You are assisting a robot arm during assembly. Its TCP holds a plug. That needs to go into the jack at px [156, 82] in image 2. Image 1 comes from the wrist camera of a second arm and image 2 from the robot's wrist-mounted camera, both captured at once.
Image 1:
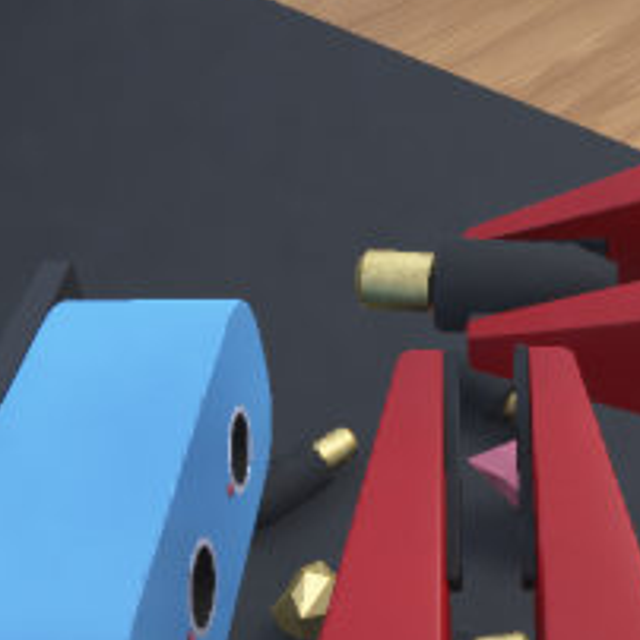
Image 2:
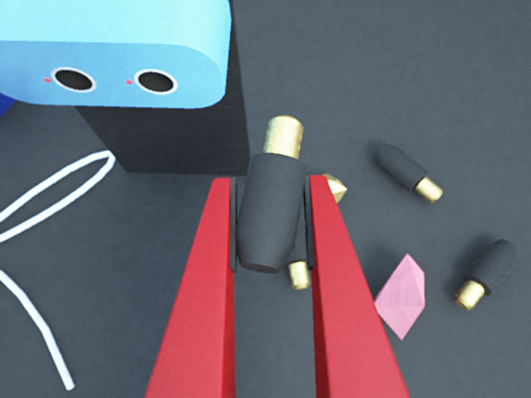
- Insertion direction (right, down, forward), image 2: [0.04, -0.94, 0.35]
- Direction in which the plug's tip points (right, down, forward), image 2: [0.17, -0.92, 0.34]
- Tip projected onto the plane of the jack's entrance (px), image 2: (287, 82)
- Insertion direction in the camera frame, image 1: [-1.00, 0.01, 0.05]
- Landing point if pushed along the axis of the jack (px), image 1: (282, 279)

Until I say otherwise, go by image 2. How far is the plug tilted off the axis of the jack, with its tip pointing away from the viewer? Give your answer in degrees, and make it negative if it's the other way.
-1
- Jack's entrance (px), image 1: (240, 449)
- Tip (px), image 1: (360, 278)

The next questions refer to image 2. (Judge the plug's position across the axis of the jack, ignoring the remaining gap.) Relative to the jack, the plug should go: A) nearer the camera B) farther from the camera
B

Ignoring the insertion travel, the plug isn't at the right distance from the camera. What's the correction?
Move it farther from the camera.
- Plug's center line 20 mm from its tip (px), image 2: (274, 186)

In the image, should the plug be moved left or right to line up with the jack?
Left

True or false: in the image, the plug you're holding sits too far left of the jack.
False
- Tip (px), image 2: (286, 121)
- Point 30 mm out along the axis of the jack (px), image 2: (142, 173)
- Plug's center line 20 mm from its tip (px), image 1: (478, 286)
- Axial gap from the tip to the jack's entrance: 13.1 mm

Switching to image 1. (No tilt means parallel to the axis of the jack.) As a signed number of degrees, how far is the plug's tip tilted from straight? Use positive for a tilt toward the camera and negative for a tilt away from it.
-6°

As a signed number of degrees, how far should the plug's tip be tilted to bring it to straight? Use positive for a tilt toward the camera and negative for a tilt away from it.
+6°
